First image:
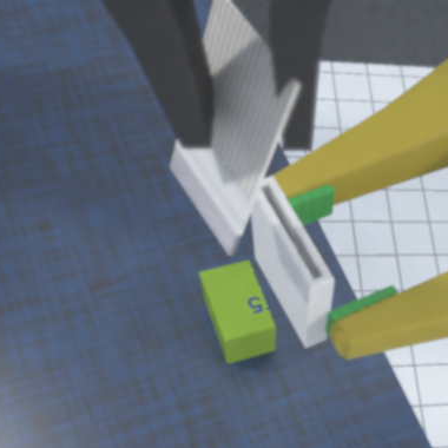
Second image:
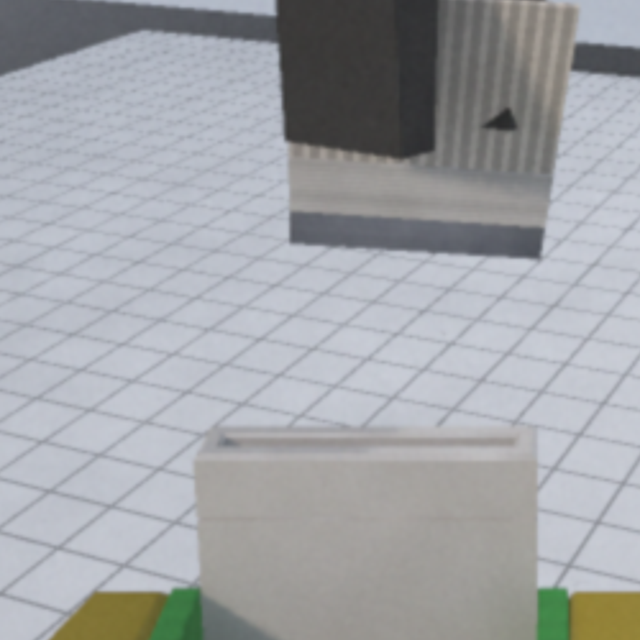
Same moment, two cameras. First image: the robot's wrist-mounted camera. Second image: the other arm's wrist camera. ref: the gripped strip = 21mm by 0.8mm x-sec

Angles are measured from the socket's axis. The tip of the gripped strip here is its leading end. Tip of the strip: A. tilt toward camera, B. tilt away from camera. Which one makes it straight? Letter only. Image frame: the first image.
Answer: B

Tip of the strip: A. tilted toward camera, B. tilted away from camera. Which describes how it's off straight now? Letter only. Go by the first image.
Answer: A

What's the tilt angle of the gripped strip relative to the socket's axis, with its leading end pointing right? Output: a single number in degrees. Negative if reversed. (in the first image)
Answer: -24

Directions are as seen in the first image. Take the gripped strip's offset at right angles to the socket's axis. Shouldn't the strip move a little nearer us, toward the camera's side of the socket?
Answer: No

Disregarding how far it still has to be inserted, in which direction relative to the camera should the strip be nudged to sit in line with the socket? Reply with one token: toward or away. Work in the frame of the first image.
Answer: away

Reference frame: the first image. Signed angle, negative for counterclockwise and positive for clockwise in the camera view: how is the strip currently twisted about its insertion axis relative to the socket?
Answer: -2°
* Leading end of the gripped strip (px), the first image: [200, 210]
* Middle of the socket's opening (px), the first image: [290, 229]
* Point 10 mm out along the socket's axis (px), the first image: [290, 190]
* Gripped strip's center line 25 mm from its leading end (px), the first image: [251, 50]
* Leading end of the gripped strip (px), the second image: [416, 248]
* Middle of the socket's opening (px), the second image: [369, 439]
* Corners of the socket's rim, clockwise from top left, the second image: [225, 433], [515, 433], [514, 444], [220, 444]
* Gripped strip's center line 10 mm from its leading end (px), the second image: [422, 163]
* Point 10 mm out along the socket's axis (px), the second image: [365, 314]
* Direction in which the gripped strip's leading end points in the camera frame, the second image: [-0.11, 0.75, 0.65]
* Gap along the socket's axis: 9.8 mm
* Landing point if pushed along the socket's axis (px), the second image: [418, 357]
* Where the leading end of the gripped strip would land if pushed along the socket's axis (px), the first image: [209, 247]

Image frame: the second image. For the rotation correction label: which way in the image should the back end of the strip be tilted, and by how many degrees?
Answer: Left, 3°

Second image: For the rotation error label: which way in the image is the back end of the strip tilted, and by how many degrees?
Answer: Right, 3°

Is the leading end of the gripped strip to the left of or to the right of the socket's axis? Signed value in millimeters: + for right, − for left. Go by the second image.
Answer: 4.1

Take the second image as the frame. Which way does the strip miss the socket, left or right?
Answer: right
